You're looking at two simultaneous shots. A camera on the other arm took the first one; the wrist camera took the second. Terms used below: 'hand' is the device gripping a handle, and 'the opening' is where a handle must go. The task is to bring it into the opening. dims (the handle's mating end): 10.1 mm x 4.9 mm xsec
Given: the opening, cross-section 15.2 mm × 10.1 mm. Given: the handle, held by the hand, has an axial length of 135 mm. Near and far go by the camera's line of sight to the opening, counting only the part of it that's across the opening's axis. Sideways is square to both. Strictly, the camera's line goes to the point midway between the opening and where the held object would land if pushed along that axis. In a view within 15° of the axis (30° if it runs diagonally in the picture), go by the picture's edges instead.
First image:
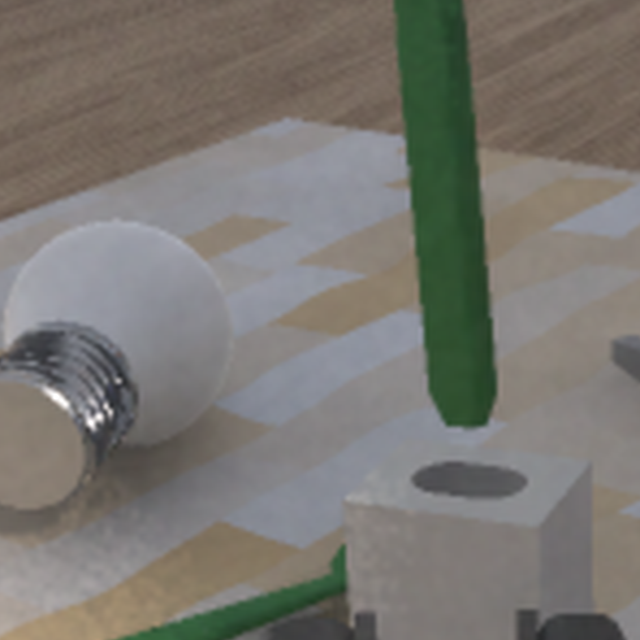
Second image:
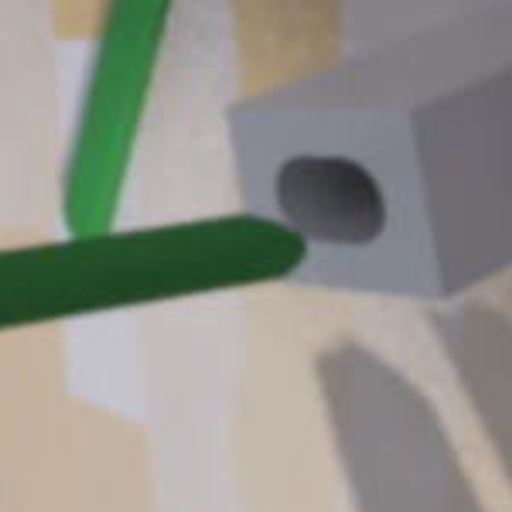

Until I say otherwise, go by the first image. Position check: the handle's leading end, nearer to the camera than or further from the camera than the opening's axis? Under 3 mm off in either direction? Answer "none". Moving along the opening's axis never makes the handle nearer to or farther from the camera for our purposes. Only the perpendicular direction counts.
none
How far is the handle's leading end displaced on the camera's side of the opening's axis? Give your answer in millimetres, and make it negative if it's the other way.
2.2
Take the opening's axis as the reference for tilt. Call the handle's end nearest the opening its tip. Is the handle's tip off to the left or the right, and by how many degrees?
The right, 3°
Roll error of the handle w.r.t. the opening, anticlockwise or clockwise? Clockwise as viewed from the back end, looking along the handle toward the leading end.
Clockwise
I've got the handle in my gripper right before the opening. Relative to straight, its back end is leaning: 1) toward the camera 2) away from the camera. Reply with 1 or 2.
2
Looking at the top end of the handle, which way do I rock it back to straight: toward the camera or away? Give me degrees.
Toward the camera, 11°
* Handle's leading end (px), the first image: (466, 424)
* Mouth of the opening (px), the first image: (469, 480)
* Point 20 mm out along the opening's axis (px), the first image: (463, 331)
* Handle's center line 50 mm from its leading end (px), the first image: (429, 12)
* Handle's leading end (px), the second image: (288, 241)
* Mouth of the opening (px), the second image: (328, 200)
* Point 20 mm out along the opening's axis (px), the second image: (210, 254)
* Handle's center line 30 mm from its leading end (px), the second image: (66, 278)
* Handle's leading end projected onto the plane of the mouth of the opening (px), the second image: (337, 218)
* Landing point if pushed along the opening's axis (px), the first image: (468, 487)
